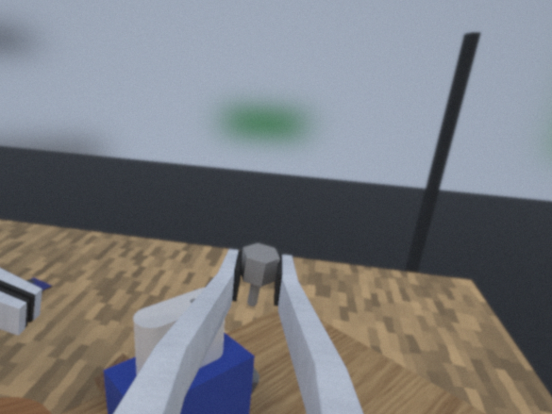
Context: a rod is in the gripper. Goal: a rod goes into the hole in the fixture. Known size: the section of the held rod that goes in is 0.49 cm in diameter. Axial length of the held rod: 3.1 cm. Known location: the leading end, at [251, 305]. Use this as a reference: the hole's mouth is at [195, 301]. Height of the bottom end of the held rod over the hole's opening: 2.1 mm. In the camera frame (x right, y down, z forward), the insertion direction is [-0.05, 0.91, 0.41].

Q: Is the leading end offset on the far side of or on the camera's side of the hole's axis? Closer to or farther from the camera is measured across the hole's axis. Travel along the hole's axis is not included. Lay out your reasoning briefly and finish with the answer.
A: Leading end at [251, 305], hole at [195, 301]
Gap along the axis ≈ 2.1 mm
Pushed straight in, it lands at [251, 309]
Its miss has a component of 5.4 px towards the camera
Scale that way ≈ 1.09 px/mm
Offset = 5.4 / 1.09 = 5.0 mm
Answer: camera's side

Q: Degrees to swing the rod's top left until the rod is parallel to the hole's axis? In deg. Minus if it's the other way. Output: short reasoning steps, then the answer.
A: Leading end at [251, 305]
30 mm back along its center line: [261, 253]
If it were straight, that would be at [256, 250]
The difference has a component of 4.8 px right
At about 2.17 px/mm, that's 4.8 / 2.17 = 2.2 mm
Its top leans asin(2.2 / 30) = 4° that way, so its leading end points left
Answer: 4

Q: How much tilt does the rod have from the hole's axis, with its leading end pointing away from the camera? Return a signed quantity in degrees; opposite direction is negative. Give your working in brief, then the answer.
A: Leading end at [251, 305]
30 mm back along its center line: [261, 253]
If it were straight, that would be at [256, 250]
The difference has a component of 2.5 px towards the camera
At about 0.93 px/mm, that's 2.5 / 0.93 = 2.7 mm
Its top leans asin(2.7 / 30) = 5° that way, so its leading end points away from the camera
Answer: 5
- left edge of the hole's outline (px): [189, 300]
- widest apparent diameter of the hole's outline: 11 px
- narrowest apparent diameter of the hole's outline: 6 px
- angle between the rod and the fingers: 85°
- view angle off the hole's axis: 58°
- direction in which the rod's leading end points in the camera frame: [-0.13, 0.86, 0.49]
